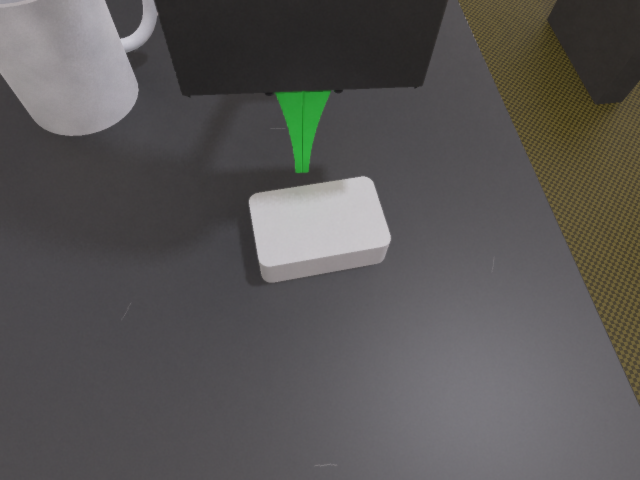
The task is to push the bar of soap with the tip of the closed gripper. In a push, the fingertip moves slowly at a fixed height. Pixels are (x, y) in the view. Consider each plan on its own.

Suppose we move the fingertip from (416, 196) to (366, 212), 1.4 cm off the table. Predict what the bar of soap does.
It slides along with almost no turn.

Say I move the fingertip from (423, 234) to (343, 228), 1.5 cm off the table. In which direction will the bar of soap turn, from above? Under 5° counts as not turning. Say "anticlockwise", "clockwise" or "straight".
straight

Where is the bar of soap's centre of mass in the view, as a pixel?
(318, 228)

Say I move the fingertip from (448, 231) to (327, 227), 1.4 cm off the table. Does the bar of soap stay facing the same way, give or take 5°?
Yes

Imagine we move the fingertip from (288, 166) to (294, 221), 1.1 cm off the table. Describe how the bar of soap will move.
It slides, and turns counterclockwise by about 15° (seen from above).

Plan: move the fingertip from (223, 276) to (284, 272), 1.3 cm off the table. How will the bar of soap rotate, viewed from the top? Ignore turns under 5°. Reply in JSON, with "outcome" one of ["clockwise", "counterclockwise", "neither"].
{"outcome": "counterclockwise"}

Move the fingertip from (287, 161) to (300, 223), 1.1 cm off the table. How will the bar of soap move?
It slides, and turns counterclockwise by about 10° (seen from above).

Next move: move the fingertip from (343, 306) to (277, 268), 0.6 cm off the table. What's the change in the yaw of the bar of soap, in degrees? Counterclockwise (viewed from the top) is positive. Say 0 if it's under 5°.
-11

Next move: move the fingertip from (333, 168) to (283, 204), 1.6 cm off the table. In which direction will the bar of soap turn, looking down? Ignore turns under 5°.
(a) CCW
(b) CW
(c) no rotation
a

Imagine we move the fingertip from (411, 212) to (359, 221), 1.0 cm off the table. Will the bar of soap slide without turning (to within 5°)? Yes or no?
Yes
